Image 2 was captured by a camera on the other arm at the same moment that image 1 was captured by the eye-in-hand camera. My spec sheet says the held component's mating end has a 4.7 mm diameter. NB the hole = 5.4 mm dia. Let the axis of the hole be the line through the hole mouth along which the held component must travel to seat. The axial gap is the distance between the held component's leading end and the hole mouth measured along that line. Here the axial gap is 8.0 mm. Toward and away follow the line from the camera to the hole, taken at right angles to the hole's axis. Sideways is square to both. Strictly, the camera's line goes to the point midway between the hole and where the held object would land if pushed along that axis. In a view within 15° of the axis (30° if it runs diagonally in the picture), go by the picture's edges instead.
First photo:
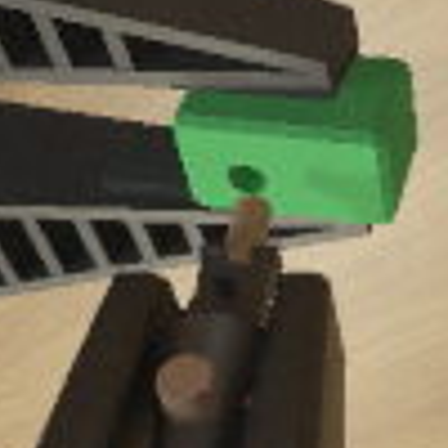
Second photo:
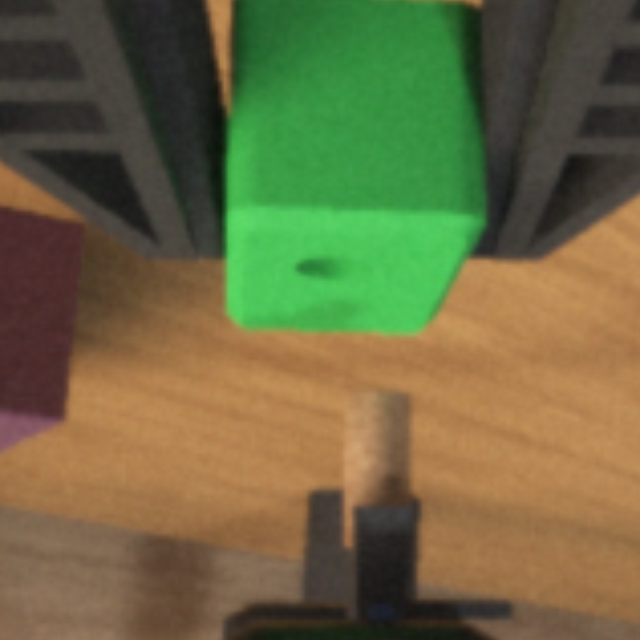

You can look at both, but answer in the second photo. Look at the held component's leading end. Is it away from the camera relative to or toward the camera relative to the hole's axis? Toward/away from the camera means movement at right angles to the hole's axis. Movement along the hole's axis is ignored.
away
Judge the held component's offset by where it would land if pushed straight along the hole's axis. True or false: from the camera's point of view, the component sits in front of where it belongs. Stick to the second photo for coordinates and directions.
False
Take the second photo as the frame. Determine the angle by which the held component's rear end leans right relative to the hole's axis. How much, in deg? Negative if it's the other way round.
-1
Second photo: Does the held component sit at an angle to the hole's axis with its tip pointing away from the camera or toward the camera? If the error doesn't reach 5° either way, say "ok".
toward
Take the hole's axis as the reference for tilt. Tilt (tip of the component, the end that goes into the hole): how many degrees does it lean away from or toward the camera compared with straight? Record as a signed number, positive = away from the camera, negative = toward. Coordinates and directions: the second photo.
-8°
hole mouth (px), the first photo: (247, 179)
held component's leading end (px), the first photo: (253, 207)
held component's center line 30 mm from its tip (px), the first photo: (208, 408)
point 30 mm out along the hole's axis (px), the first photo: (167, 362)
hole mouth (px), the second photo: (333, 268)
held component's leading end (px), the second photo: (379, 393)
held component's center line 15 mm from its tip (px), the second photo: (376, 602)
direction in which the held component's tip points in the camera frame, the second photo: [0.01, -1.00, 0.03]
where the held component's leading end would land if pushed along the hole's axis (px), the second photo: (378, 285)
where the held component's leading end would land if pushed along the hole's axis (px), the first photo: (272, 162)
